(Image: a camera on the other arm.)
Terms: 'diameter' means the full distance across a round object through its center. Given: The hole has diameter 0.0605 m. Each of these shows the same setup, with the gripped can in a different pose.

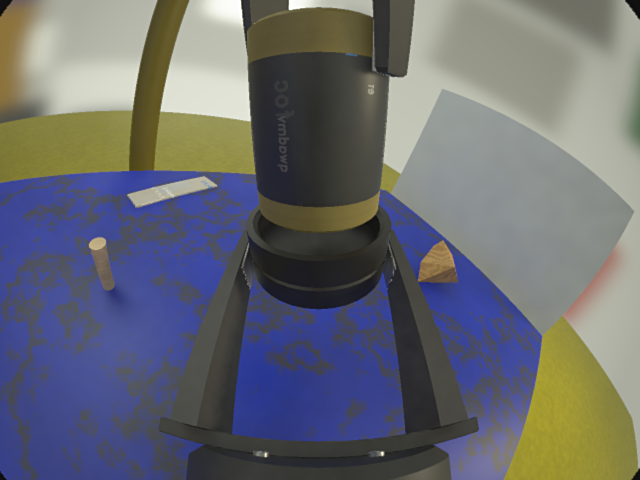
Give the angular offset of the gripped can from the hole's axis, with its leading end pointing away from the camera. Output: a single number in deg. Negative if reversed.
0
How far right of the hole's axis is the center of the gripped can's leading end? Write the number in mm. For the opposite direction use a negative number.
0
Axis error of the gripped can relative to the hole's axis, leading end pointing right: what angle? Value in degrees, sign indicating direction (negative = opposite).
0

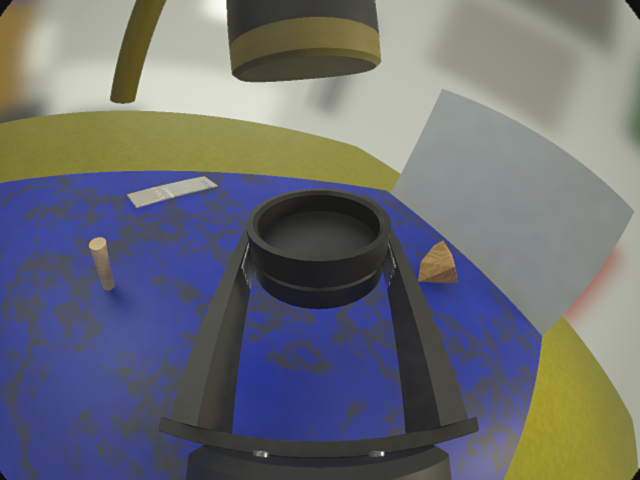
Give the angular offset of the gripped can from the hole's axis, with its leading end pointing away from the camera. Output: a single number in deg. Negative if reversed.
-4
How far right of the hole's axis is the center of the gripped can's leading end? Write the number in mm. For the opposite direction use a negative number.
-5
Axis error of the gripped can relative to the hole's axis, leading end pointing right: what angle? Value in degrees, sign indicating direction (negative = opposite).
+4

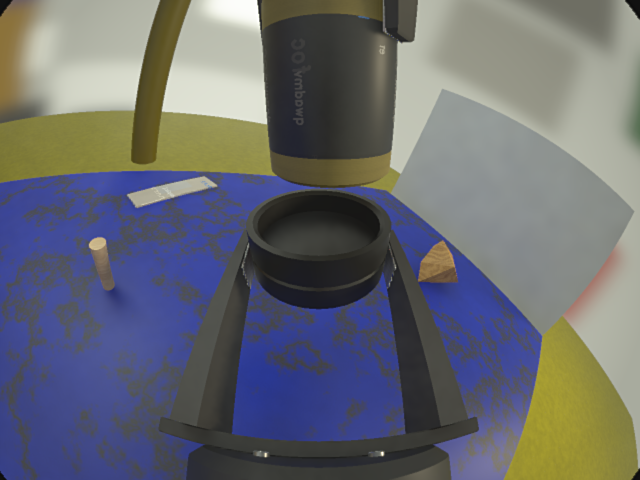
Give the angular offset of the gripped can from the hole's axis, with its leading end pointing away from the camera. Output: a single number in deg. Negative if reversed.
+2
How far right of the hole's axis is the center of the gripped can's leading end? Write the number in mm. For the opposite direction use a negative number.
+5
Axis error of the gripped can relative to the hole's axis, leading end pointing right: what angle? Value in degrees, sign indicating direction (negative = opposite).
+1

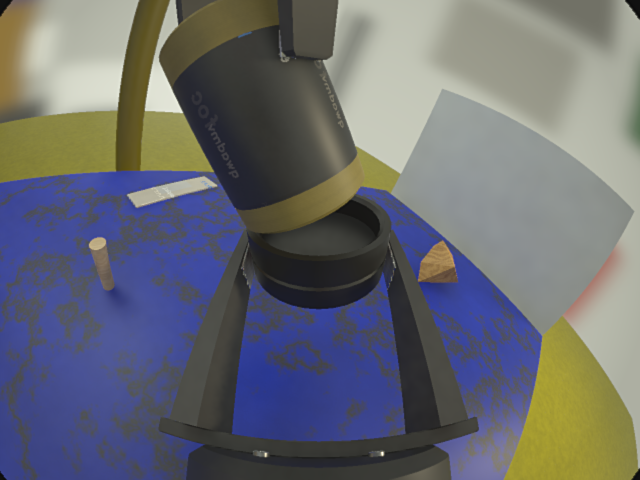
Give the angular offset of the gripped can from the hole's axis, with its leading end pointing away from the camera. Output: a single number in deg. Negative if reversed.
-1
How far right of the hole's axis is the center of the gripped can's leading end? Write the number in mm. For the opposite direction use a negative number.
-7
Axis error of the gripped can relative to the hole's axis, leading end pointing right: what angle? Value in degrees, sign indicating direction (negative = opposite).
+21

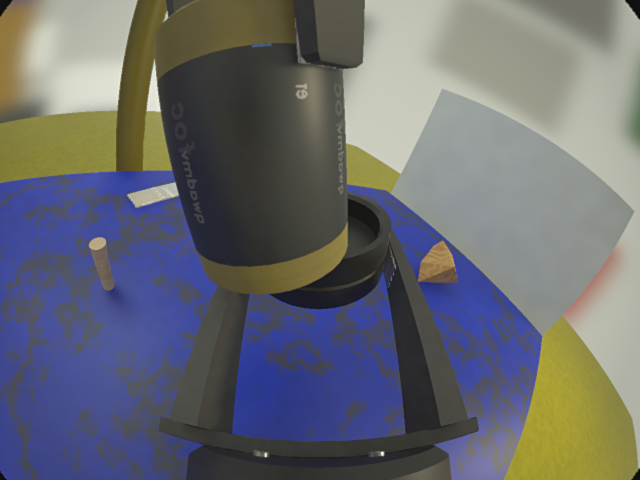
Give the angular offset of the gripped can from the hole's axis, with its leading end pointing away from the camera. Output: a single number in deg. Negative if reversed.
-3
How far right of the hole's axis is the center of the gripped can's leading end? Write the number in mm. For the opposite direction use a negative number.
-20
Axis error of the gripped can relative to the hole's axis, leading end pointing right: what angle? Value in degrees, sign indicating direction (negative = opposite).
+3

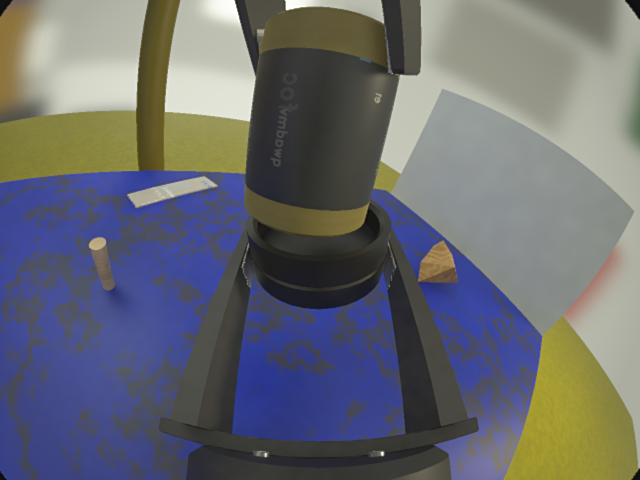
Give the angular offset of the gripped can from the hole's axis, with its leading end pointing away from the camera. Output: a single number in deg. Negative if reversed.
-3
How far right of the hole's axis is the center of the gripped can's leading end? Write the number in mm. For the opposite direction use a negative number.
-7
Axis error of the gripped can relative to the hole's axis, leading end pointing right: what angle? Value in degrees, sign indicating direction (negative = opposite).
-10

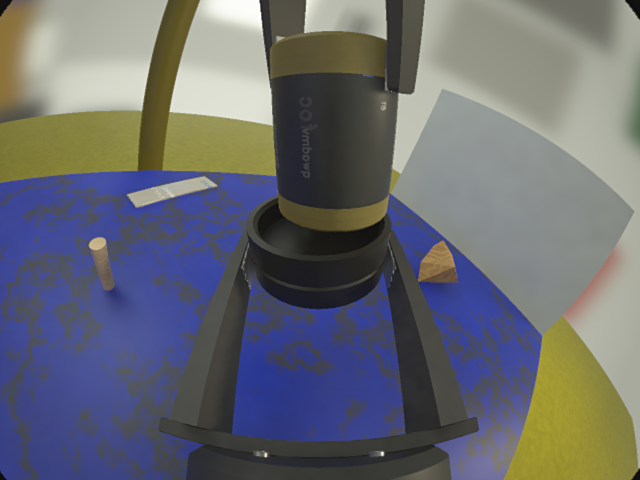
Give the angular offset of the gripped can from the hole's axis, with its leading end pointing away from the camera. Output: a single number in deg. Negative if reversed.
0
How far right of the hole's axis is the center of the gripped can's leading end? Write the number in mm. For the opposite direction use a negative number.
+7
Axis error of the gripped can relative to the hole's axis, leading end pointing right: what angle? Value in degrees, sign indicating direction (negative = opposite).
0

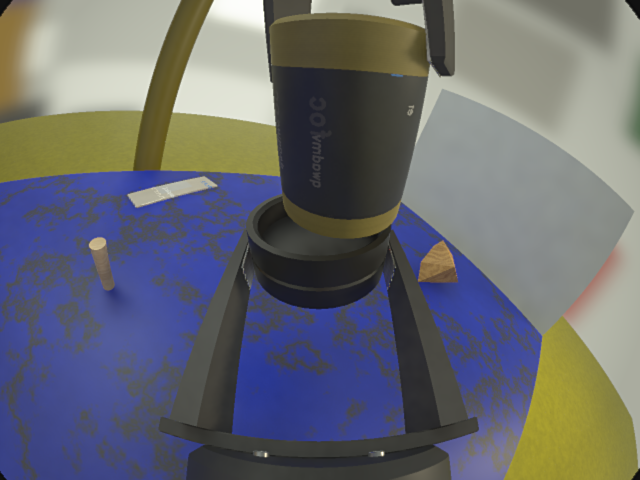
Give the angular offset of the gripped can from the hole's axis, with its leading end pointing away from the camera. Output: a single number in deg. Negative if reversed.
+12
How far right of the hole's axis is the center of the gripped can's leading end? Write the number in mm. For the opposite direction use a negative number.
+11
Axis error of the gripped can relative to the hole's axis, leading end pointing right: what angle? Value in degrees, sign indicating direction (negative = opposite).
-1
